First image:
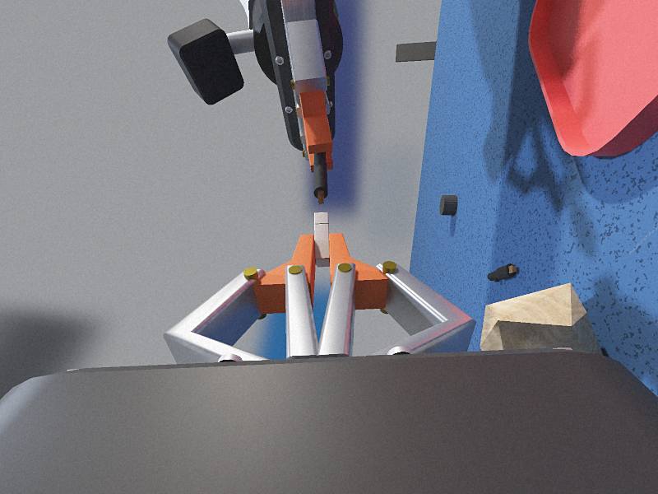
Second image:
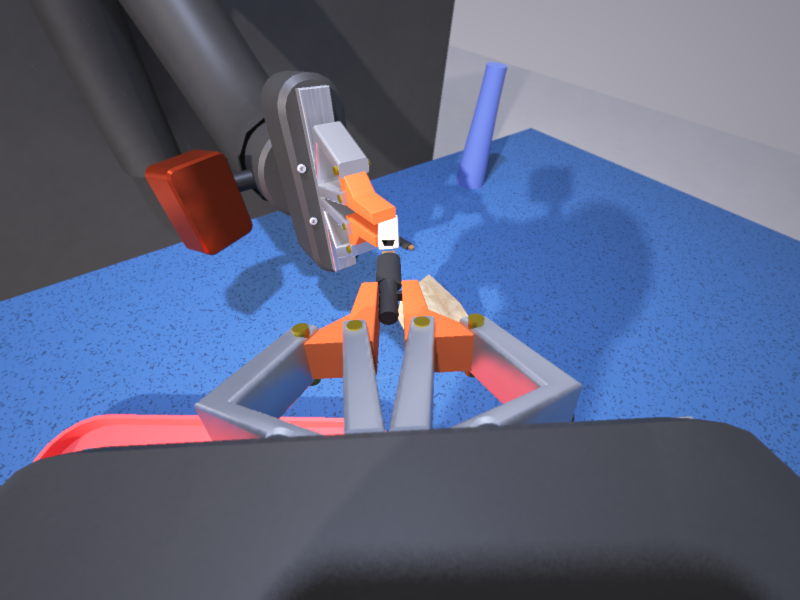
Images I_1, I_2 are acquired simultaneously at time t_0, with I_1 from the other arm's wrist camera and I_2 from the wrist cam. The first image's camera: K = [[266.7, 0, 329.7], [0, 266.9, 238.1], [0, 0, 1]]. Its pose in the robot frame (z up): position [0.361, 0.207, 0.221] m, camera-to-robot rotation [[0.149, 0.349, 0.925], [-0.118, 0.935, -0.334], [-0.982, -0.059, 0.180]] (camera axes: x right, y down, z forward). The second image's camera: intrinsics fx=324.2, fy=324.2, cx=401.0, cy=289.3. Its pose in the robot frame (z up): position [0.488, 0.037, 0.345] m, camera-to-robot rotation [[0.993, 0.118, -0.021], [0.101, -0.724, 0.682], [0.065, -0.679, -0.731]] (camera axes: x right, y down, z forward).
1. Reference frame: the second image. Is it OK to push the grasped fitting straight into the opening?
Yes. It's lined up and straight, so guide it straight in.
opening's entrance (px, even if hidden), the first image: x=321, y=217
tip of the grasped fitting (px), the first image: x=321, y=201
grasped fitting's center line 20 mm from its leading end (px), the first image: x=320, y=171
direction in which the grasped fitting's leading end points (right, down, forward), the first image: [0.03, 0.88, -0.47]
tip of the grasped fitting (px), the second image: x=388, y=253
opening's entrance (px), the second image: x=388, y=243
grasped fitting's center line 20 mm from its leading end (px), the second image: x=388, y=279
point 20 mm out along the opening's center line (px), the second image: x=388, y=266
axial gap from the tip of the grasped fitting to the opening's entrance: 10 mm
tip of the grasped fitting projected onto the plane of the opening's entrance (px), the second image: x=388, y=243
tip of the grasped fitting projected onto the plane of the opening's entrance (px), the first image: x=321, y=217
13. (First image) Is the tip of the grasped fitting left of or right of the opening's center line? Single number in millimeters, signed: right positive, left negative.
0
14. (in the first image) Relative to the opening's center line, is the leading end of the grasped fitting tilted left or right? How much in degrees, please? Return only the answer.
0.2° left
